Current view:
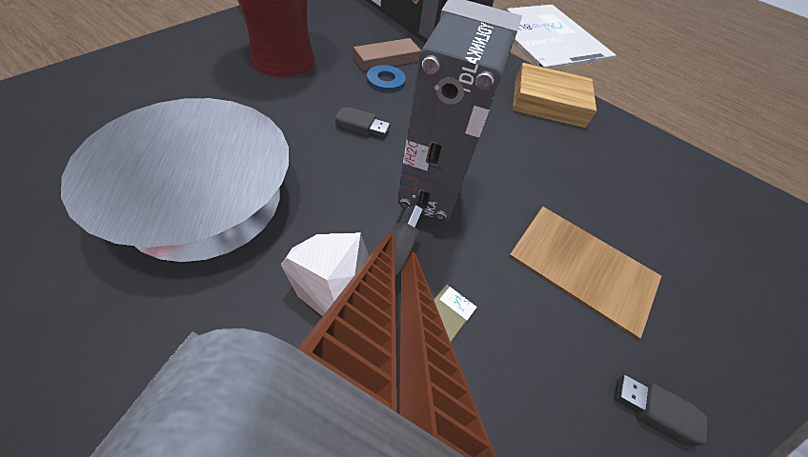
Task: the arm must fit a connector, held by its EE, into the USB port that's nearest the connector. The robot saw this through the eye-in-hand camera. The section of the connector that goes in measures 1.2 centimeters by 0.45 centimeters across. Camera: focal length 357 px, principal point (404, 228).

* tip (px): (414, 208)
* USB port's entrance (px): (423, 199)
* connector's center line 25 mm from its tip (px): (396, 249)
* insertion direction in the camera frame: [0.32, -0.76, 0.57]
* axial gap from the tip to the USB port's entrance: 9.3 mm
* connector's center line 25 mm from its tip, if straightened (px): (399, 244)
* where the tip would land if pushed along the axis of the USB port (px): (419, 196)

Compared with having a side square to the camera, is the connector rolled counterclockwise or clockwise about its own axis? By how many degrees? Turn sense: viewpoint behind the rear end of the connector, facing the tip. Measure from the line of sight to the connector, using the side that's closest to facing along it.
clockwise, 22°

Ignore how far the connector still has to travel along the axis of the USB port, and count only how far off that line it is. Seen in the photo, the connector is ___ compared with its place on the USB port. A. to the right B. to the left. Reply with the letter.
B

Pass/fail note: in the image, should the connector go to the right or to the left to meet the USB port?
To the right

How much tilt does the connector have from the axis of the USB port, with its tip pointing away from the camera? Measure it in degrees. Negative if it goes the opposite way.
-20

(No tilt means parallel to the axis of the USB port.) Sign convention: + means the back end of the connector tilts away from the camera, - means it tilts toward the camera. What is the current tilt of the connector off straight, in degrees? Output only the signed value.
+20

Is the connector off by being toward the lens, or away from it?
Toward the lens, 1.3 mm.

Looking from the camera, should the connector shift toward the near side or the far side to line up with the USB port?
Far side

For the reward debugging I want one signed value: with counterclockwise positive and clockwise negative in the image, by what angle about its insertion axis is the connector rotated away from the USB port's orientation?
-29°

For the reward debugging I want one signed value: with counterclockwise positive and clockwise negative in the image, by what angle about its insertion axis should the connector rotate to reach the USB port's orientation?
29°
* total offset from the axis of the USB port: 2.9 mm
